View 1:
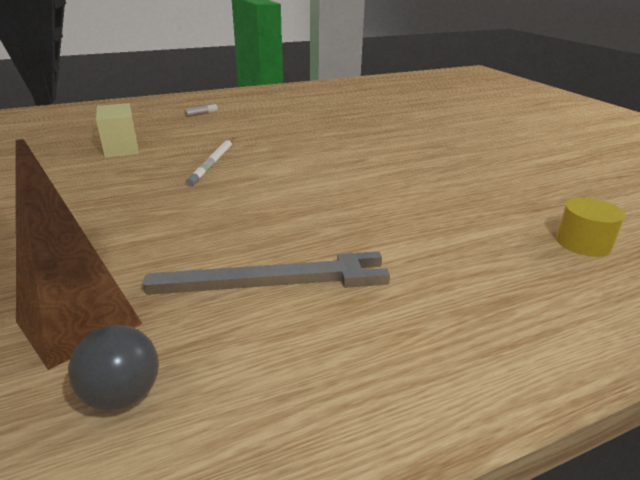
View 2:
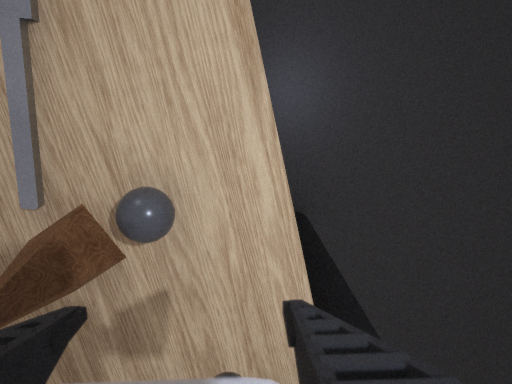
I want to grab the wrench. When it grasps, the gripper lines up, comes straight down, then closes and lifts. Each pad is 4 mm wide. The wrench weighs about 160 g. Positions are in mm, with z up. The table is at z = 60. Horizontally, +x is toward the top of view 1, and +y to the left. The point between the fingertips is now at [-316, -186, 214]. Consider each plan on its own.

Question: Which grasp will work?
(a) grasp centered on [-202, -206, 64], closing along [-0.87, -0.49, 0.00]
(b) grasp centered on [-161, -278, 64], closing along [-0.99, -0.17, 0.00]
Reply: (b)
